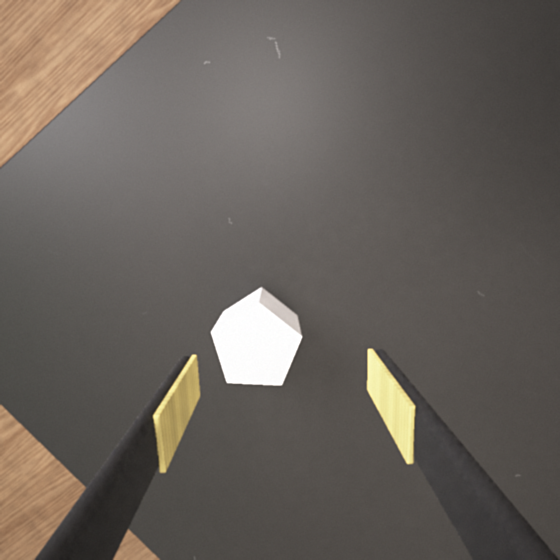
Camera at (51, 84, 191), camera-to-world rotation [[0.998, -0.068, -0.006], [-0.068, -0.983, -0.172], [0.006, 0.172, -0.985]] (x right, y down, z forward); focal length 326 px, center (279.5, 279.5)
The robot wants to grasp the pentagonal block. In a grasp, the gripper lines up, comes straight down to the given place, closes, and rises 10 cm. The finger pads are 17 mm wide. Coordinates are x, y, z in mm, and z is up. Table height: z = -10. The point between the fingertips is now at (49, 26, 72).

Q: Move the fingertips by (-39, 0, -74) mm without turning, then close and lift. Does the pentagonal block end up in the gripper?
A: No.

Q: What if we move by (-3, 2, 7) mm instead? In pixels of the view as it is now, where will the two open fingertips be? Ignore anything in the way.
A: (185, 379) and (365, 373)

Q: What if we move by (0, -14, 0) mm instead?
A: (201, 407) and (367, 401)

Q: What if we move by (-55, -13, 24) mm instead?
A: (17, 457) and (219, 450)

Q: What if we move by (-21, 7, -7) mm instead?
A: (149, 355) and (311, 349)

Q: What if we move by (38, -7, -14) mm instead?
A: (294, 369) and (445, 364)

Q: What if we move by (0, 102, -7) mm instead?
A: (172, 101) and (356, 95)

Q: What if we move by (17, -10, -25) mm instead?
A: (250, 367) and (390, 362)

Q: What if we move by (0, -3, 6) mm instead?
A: (195, 390) and (372, 384)
